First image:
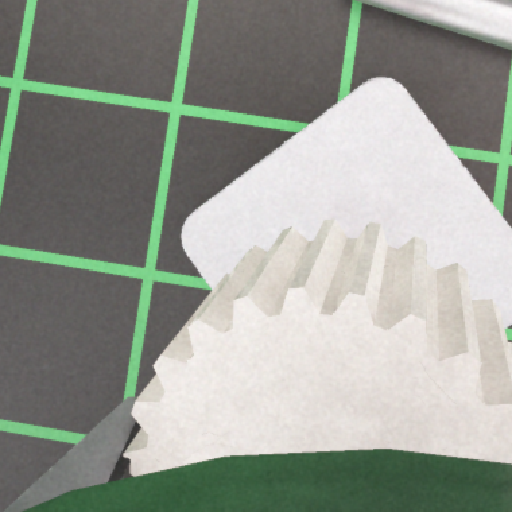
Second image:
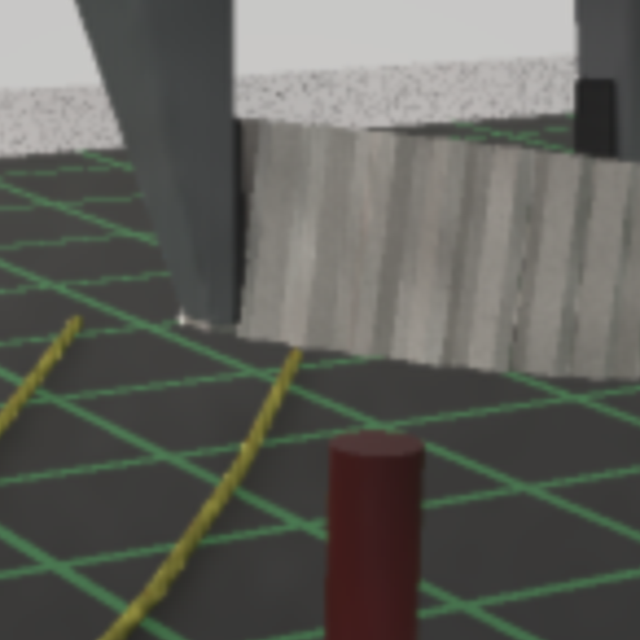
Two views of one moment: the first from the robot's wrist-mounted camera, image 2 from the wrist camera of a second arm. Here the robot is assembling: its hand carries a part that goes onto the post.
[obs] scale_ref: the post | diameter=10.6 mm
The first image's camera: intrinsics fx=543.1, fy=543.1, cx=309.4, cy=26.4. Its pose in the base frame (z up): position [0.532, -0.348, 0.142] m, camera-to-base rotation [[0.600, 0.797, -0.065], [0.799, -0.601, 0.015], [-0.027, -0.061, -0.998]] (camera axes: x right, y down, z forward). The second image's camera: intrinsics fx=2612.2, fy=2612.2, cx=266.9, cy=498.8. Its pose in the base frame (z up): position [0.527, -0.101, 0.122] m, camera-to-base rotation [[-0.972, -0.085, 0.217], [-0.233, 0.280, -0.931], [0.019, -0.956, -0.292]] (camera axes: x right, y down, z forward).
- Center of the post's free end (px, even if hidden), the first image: (369,359)
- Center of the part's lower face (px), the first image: (352,385)
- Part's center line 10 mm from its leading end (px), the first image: (343,434)
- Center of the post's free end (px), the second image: (377,443)
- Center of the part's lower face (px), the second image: (412,347)
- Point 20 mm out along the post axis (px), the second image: (382,264)
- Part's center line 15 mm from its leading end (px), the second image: (429,210)
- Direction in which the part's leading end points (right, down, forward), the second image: [-0.12, 0.99, 0.12]
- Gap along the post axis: 10.6 mm
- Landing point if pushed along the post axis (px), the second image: (409,441)
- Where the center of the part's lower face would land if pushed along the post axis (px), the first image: (349,349)
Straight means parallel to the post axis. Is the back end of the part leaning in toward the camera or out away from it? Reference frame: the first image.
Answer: away
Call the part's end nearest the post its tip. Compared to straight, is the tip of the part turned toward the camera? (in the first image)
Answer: Yes
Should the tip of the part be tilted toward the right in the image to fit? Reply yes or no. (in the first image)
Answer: no
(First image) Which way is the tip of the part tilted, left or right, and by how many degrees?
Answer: Right, 11 degrees
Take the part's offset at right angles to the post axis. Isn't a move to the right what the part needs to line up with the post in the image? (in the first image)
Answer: Yes
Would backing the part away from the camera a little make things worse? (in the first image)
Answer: No
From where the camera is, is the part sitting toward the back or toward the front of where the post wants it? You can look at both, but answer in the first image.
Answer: front
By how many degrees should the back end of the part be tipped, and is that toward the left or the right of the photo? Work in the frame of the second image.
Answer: 5°, toward the left.
